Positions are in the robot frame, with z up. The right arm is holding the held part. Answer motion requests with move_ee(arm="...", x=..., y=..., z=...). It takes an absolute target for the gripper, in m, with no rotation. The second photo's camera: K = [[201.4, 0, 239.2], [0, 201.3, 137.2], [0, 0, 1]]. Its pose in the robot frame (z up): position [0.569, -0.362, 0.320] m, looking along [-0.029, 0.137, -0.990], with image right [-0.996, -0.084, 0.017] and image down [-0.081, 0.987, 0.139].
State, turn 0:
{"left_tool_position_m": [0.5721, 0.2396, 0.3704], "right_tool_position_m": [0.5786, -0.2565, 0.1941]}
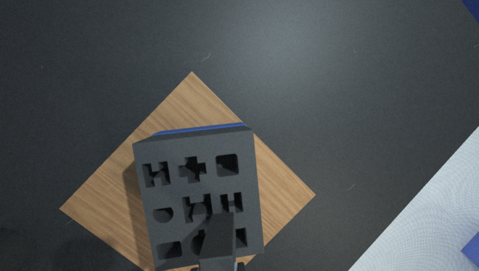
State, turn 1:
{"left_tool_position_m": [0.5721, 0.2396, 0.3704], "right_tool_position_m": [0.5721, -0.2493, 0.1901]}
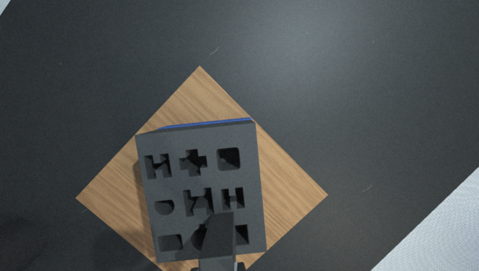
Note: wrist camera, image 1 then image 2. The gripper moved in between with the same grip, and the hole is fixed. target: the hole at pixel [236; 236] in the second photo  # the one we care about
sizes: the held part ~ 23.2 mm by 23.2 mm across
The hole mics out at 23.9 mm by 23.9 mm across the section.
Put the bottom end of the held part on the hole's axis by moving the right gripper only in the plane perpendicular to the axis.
move_ee(arm="right", x=0.5567, y=-0.2335, z=0.1901)
